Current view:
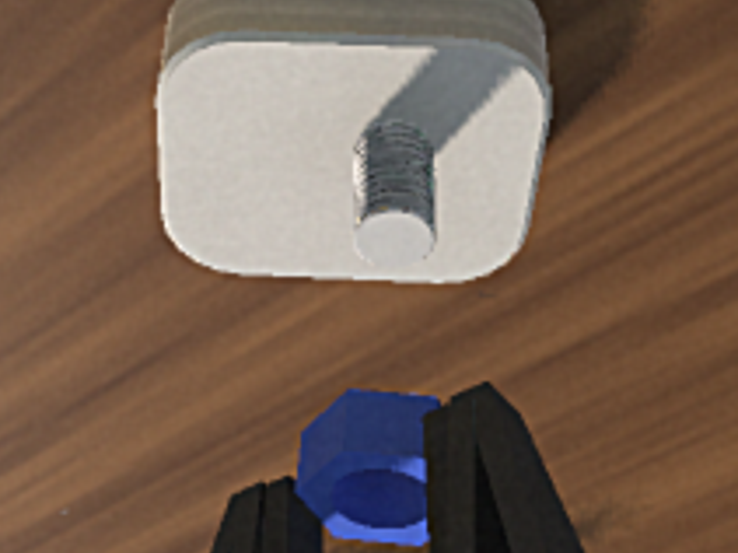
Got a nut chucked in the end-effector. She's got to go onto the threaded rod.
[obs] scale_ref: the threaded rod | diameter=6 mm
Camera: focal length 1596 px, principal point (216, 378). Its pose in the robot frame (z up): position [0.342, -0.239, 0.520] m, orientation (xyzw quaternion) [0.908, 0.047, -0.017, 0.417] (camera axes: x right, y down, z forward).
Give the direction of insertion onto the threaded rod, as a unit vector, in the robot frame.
[0.00, 0.00, -1.00]

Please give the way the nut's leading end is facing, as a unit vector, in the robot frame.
[0.05, 0.04, -1.00]

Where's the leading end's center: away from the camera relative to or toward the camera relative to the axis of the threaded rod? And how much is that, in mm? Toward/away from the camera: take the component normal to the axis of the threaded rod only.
away, 2.9 mm

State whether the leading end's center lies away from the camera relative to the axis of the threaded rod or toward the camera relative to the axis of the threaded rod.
away

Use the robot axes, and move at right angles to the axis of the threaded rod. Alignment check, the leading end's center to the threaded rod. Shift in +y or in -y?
+y

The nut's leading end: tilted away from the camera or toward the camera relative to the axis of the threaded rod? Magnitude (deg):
toward, 2°

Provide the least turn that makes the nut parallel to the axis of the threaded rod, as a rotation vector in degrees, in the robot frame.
[-2, 3, 0]
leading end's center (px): (387, 435)
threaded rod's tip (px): (393, 240)
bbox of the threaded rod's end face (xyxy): [352, 210, 435, 269]
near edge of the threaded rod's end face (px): (393, 210)
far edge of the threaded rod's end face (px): (393, 270)
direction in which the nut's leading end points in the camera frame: [0.13, -0.77, 0.62]
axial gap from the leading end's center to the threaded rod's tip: 15.1 mm
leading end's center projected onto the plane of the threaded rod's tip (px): (387, 269)
